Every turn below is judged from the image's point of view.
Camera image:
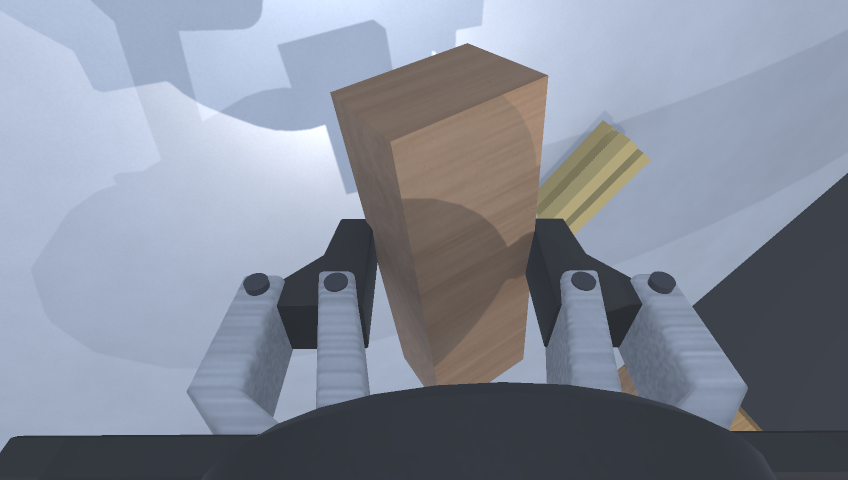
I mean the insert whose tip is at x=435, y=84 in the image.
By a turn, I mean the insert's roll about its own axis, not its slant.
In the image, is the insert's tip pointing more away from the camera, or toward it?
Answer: toward
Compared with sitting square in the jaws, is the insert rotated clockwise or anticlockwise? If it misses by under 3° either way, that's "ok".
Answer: anticlockwise
